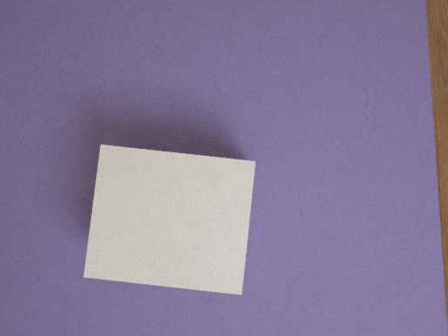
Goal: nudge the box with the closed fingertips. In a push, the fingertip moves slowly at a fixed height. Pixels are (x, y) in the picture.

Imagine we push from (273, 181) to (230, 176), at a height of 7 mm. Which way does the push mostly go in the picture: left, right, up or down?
left

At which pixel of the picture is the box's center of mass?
(175, 213)

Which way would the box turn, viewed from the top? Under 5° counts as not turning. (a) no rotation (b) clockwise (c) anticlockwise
c
